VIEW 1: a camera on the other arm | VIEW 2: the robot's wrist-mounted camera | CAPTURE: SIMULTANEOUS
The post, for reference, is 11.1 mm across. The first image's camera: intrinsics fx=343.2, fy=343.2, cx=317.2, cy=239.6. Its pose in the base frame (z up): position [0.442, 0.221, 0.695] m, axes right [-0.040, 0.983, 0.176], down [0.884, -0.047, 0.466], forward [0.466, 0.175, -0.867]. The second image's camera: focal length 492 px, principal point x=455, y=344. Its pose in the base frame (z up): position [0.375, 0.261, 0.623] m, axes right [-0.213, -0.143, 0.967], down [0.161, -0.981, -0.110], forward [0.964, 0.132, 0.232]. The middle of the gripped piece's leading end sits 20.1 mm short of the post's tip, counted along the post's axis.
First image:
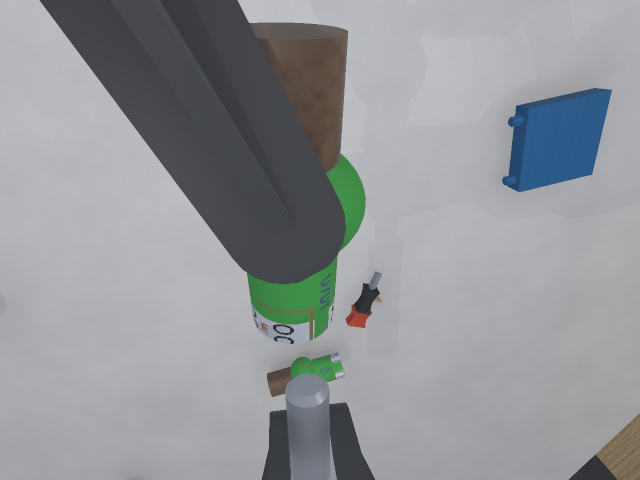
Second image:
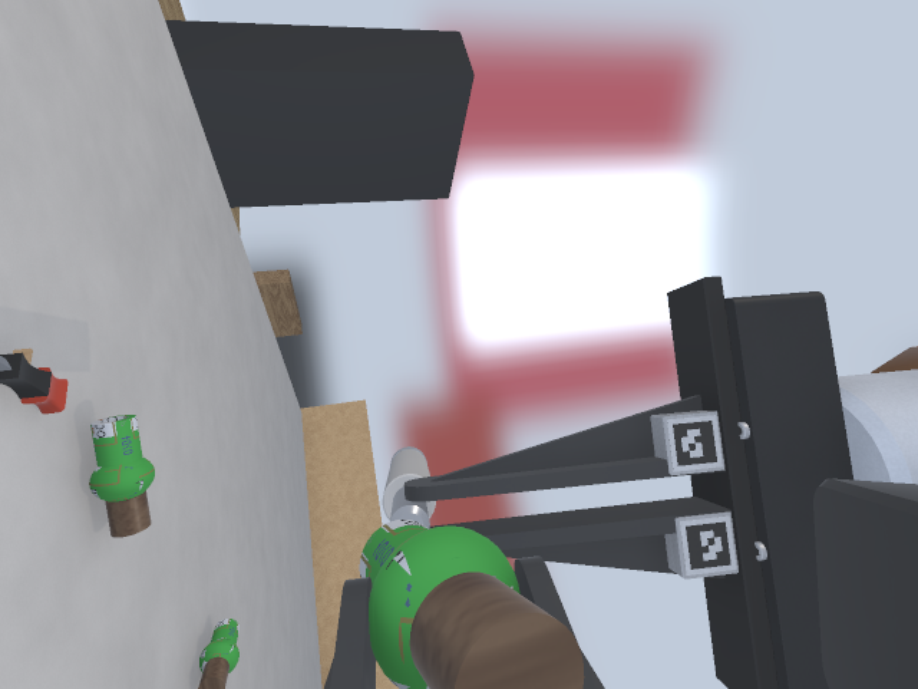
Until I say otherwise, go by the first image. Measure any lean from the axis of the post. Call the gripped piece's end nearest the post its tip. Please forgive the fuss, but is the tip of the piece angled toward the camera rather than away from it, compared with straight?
No
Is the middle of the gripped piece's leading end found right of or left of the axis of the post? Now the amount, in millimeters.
Left, 2.3 mm
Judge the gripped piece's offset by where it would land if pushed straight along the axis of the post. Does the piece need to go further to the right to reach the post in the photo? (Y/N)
Y
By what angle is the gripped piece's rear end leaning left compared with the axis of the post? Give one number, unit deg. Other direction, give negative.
-1.4
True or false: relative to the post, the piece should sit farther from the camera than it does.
False
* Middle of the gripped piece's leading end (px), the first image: x=293, y=310
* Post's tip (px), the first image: x=306, y=384
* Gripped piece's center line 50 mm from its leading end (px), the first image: x=286, y=81
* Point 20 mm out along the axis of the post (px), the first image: x=303, y=316
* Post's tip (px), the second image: x=409, y=527
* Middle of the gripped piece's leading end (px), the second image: x=400, y=561
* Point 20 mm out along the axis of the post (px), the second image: x=410, y=550
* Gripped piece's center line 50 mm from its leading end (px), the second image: x=498, y=662
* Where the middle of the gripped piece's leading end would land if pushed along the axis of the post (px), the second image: x=401, y=536
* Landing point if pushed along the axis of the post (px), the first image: x=297, y=378
